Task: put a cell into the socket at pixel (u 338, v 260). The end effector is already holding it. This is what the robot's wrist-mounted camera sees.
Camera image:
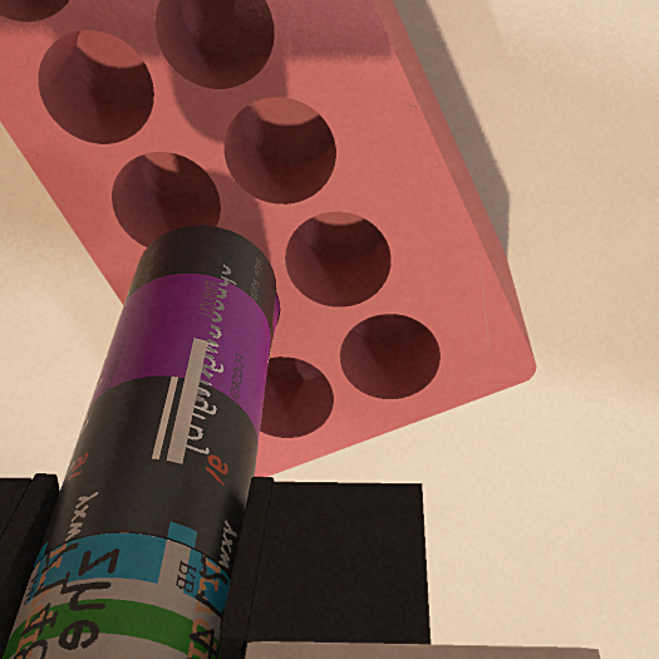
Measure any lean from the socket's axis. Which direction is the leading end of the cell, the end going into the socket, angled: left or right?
left

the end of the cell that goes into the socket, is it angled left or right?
left

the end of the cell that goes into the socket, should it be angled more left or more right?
right

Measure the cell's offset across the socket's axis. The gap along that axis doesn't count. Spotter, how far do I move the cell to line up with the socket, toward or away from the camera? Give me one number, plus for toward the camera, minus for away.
-11 mm

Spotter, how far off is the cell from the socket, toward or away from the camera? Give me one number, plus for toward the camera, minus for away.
+11 mm

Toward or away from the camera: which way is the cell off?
Toward the camera

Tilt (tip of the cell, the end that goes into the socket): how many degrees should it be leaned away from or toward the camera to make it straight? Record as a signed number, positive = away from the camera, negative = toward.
7.5°

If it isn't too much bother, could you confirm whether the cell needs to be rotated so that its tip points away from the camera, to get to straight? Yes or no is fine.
Yes

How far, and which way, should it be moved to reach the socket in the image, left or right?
18 mm right
